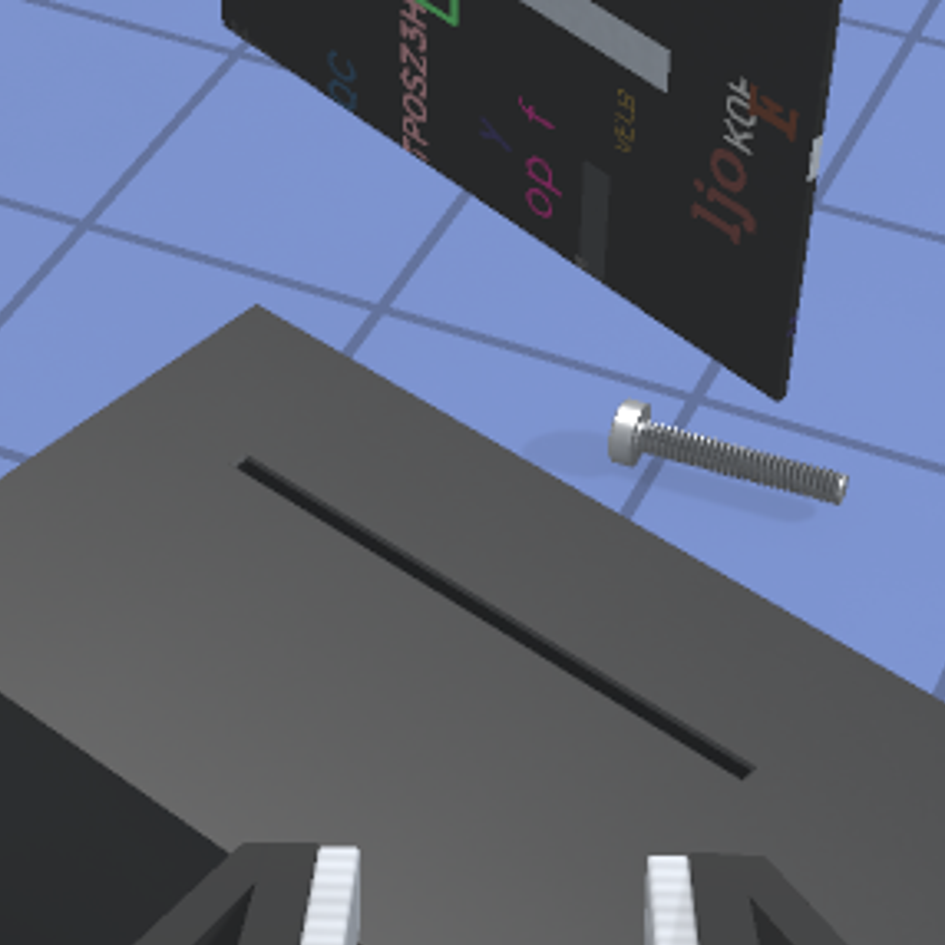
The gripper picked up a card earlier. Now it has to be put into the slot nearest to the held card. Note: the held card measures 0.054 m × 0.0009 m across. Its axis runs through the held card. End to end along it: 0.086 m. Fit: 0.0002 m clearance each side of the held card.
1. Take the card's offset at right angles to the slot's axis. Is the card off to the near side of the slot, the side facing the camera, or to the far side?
near

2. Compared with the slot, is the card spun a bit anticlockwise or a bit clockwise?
clockwise

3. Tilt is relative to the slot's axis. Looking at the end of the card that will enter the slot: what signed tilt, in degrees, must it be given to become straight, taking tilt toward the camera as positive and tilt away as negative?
4°

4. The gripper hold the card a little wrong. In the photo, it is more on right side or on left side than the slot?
Right side

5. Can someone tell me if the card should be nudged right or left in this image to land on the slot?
It should be nudged left.
